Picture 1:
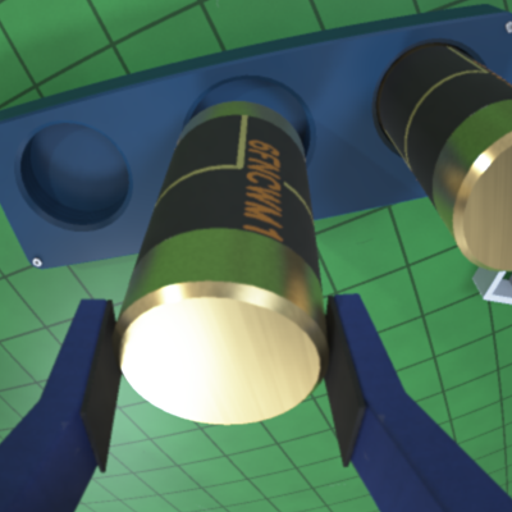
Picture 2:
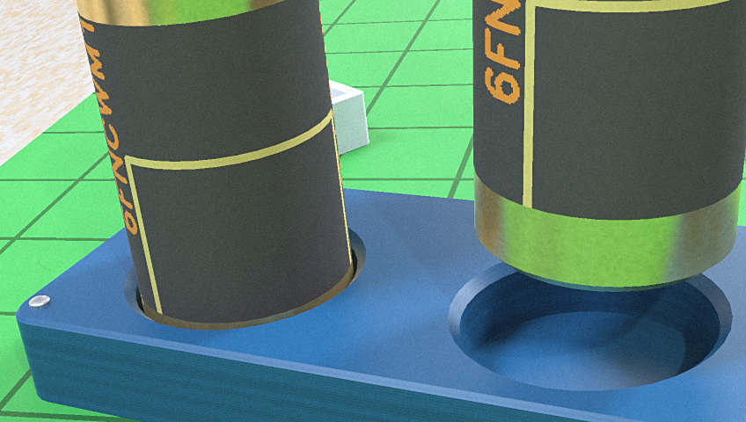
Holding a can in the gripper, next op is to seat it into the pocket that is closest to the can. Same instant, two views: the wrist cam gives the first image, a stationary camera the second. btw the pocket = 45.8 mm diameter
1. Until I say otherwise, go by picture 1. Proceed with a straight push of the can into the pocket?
No. Swing the can's tail end 3° to the right, pivoting on its leading end. Move the can 3.5 mm to the right. Then slide it straight in.

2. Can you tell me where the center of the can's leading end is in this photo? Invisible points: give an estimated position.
[239, 159]

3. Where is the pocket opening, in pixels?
[249, 140]

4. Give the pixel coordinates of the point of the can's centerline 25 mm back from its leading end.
[235, 198]

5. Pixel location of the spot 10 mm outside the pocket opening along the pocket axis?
[249, 151]

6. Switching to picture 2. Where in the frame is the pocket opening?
[586, 310]

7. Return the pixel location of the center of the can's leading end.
[602, 234]

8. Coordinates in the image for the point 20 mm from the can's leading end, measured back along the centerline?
[607, 125]

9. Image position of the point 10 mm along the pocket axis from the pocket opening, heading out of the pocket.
[585, 261]

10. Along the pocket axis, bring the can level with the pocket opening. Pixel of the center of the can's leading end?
[604, 315]

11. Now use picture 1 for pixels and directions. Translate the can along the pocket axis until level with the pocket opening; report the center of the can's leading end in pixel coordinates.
[239, 140]

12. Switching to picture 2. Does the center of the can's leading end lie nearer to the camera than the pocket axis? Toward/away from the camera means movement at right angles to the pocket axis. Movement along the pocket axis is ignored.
Yes
